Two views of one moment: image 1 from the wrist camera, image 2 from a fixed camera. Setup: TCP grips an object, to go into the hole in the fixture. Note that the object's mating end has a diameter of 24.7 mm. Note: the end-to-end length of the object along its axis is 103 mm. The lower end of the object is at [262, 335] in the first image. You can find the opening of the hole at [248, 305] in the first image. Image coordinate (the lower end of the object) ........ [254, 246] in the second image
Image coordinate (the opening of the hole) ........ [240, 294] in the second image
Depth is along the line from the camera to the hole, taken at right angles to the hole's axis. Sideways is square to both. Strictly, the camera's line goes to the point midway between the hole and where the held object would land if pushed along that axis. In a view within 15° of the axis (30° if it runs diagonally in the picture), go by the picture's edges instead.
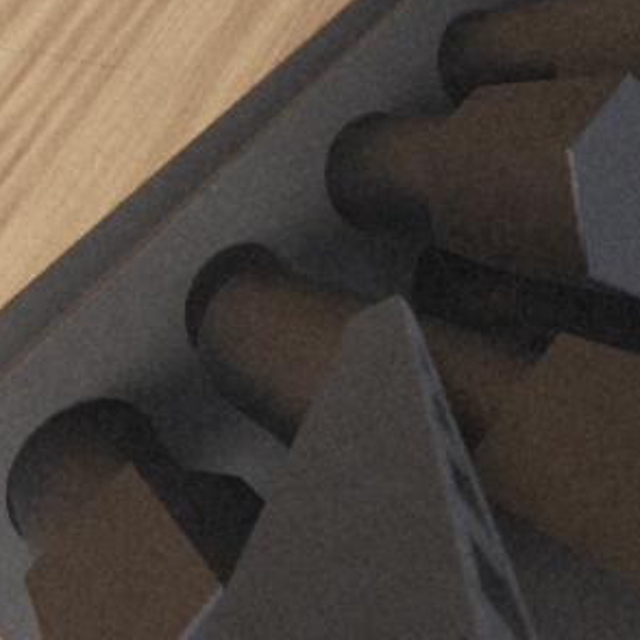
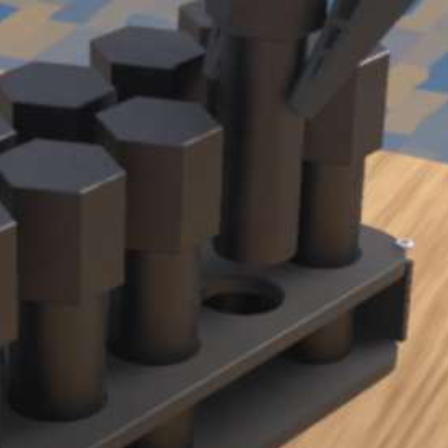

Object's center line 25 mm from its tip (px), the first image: [334, 373]
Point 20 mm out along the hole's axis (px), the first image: [295, 327]
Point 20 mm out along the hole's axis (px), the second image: [243, 234]
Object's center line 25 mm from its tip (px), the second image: [258, 169]
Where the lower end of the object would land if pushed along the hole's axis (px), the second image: [251, 290]
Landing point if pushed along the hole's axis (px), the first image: [230, 317]

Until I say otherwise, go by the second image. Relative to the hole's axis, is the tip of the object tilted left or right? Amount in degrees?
0 degrees

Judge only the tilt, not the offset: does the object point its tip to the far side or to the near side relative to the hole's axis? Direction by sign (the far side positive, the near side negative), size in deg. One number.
0

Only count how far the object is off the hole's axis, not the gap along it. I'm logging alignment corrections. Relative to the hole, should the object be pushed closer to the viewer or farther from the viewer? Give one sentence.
It should be pushed closer to the viewer.

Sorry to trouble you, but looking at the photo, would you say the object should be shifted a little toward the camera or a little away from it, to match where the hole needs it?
toward

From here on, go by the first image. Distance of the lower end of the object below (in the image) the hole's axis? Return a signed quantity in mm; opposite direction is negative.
+3.7

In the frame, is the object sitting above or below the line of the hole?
Below
